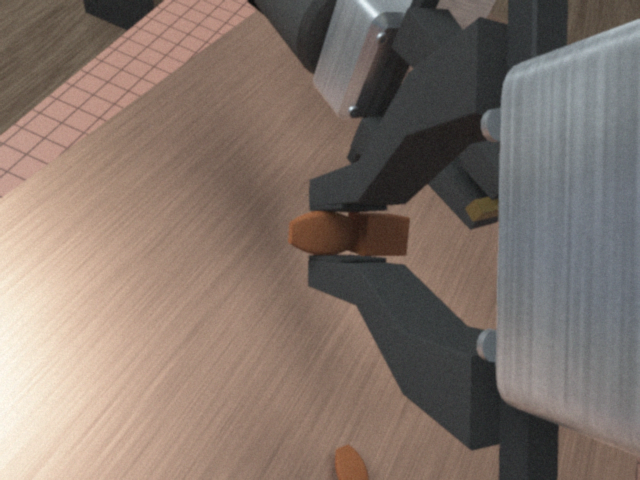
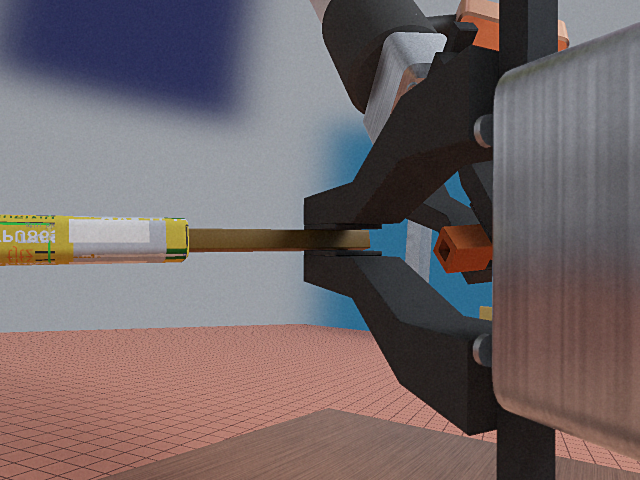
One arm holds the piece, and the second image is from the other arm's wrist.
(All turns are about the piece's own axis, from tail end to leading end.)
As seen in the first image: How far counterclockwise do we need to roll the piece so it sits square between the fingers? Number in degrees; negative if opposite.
7
